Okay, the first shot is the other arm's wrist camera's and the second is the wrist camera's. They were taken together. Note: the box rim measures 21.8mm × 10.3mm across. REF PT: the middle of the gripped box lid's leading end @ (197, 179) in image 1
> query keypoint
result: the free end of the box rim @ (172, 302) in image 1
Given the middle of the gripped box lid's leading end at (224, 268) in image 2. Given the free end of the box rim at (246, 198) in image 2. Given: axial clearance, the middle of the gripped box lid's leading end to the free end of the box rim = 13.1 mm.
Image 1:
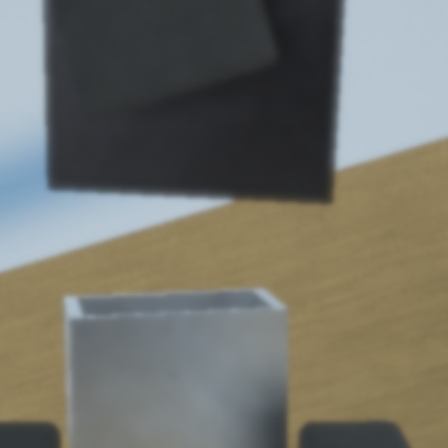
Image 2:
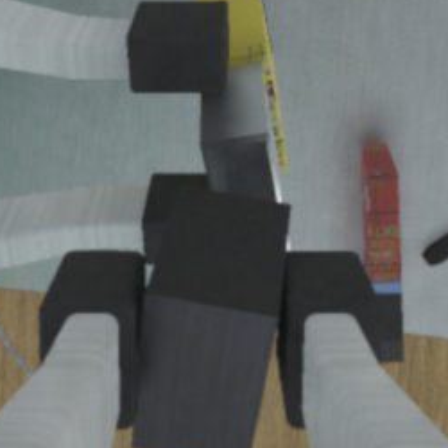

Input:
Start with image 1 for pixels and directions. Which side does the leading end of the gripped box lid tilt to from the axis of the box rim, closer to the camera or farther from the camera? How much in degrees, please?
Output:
9 degrees farther

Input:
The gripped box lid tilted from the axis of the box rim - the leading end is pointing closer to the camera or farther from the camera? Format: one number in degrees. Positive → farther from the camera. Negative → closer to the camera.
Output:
9

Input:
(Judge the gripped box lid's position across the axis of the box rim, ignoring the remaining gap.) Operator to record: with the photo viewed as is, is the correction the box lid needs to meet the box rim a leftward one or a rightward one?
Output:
Leftward

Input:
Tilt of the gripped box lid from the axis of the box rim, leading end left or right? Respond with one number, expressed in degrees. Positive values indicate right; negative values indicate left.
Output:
-1

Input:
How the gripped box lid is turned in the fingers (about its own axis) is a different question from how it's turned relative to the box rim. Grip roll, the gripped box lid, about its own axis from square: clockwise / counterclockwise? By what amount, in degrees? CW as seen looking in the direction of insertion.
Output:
6 degrees clockwise

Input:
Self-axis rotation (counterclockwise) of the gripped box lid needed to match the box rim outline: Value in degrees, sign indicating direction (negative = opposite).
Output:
17

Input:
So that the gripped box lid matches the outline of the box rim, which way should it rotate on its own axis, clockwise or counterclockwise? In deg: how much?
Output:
17 degrees counterclockwise

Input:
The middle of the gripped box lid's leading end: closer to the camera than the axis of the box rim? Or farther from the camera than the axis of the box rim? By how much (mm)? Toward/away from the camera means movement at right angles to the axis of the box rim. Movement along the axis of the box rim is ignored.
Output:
3.6 mm closer

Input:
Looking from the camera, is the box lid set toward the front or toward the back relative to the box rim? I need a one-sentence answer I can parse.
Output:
It is set toward the front.

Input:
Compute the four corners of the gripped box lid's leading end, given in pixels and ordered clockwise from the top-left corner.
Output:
(46, 191), (83, 157), (332, 168), (333, 205)

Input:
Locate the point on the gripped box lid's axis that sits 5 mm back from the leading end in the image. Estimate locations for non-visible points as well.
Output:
(198, 129)

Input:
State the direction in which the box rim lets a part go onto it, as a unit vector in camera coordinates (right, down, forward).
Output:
[0.01, 0.99, 0.13]

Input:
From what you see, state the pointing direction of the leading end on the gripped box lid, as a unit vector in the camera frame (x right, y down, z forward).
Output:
[-0.02, 0.96, 0.28]

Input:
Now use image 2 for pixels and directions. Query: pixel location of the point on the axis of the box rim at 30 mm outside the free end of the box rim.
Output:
(255, 342)

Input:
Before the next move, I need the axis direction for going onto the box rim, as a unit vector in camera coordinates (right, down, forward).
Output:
[-0.02, -0.46, 0.89]

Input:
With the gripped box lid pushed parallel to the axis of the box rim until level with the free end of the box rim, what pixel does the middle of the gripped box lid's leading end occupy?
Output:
(223, 213)

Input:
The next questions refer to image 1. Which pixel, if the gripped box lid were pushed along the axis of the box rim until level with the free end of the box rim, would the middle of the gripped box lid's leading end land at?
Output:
(198, 309)
